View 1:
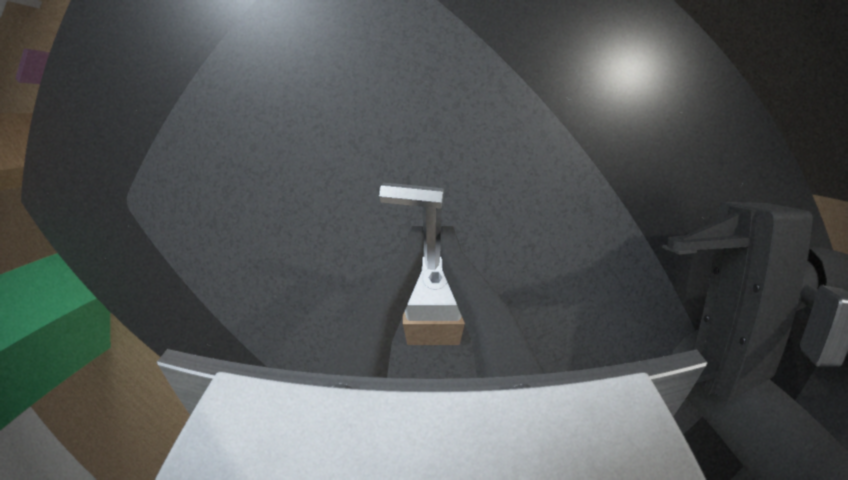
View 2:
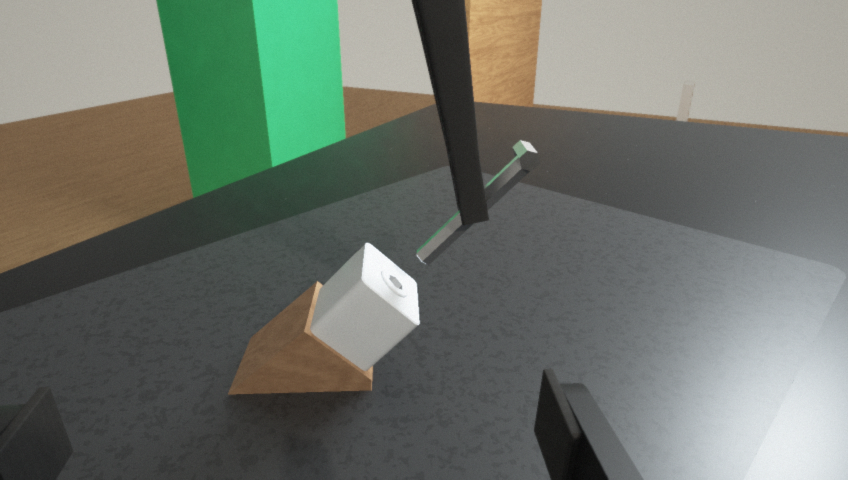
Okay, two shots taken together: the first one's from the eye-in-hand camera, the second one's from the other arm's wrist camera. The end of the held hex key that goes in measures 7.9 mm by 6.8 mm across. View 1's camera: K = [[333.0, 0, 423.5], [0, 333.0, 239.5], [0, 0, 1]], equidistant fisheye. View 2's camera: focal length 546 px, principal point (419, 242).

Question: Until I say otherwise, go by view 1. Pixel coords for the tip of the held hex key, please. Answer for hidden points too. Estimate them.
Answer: (432, 264)
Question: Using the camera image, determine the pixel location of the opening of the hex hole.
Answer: (435, 277)
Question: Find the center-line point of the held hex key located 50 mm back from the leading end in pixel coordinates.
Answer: (432, 206)
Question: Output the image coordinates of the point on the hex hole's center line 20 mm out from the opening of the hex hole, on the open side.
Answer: (435, 260)
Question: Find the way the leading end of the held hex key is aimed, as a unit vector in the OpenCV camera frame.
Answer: [0.02, 0.52, 0.85]
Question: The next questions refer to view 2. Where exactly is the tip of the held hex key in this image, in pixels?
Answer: (421, 258)
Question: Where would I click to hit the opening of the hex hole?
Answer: (395, 282)
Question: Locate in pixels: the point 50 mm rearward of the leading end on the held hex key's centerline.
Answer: (516, 170)
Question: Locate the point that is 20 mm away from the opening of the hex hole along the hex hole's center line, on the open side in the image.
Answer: (431, 249)
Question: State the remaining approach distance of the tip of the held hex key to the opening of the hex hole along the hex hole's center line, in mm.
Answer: 14 mm
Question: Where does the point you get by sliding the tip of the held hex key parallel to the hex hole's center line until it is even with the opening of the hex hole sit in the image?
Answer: (397, 281)
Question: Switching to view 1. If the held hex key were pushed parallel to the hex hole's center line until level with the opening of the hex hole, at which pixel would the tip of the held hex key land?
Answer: (432, 275)
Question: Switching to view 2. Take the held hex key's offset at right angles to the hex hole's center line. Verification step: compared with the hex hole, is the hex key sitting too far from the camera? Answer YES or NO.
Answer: YES
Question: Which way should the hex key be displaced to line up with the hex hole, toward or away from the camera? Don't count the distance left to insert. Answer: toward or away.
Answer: toward
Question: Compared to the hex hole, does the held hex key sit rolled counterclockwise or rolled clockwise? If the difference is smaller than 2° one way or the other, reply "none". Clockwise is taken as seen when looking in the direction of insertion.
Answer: Clockwise
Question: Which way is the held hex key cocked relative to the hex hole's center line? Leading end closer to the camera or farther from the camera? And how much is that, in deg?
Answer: 0°
